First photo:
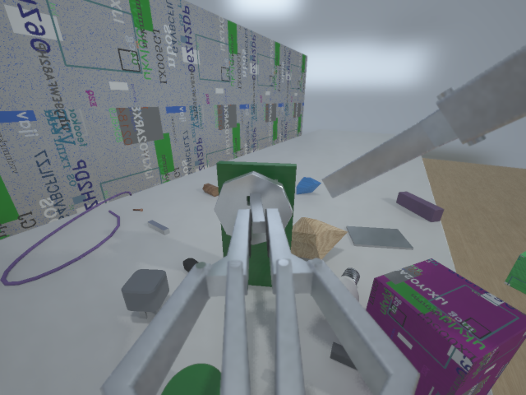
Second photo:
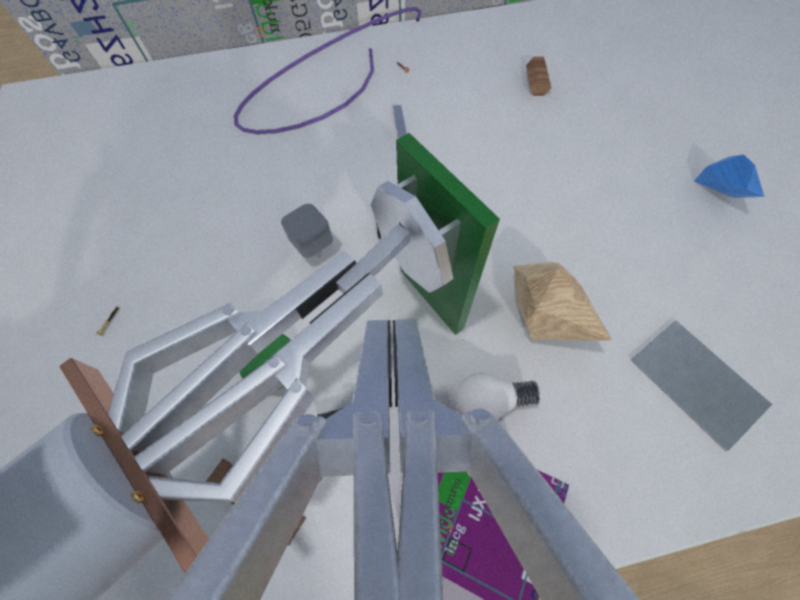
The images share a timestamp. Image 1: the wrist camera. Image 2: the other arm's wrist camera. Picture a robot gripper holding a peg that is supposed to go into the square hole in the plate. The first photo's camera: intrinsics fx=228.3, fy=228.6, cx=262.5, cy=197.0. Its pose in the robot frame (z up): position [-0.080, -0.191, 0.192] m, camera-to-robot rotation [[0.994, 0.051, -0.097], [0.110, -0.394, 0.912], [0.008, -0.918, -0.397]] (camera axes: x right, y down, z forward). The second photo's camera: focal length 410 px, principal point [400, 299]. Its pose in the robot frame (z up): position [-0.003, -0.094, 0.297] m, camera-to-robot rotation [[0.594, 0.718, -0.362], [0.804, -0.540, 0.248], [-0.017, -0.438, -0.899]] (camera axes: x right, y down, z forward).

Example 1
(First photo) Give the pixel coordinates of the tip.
[255, 197]

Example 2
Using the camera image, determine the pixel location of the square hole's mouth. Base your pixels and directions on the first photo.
[252, 200]

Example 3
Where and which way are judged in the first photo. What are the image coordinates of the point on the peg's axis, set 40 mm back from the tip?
[258, 223]

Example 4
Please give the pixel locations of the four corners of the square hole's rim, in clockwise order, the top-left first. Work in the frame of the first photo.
[246, 195], [257, 196], [257, 206], [246, 205]

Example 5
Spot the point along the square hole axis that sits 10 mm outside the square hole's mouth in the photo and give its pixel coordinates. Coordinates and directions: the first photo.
[250, 206]

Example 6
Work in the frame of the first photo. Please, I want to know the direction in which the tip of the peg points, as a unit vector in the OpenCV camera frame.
[-0.09, -0.42, 0.90]

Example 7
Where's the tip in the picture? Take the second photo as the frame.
[404, 233]

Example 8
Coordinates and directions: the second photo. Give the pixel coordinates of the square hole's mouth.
[404, 231]

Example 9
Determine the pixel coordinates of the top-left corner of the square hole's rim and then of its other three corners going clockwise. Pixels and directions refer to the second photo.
[398, 221], [409, 232], [409, 242], [399, 231]

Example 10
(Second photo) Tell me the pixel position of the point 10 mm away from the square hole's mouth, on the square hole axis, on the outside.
[389, 241]

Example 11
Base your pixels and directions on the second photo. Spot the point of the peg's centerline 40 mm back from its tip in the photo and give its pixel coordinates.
[350, 283]

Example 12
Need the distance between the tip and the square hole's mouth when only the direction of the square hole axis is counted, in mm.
2 mm

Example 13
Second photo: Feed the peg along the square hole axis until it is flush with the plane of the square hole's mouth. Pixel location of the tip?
[407, 231]

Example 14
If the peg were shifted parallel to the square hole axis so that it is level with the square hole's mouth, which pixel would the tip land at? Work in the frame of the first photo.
[255, 196]

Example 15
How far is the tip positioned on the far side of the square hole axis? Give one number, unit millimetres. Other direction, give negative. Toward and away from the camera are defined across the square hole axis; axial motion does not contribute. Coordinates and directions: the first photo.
-5

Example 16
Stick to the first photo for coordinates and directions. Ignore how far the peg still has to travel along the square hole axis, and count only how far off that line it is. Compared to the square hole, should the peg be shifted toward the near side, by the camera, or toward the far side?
Toward the far side, 5 mm.

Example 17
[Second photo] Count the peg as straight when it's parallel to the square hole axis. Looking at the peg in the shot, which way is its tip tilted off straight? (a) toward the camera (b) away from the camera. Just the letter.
b
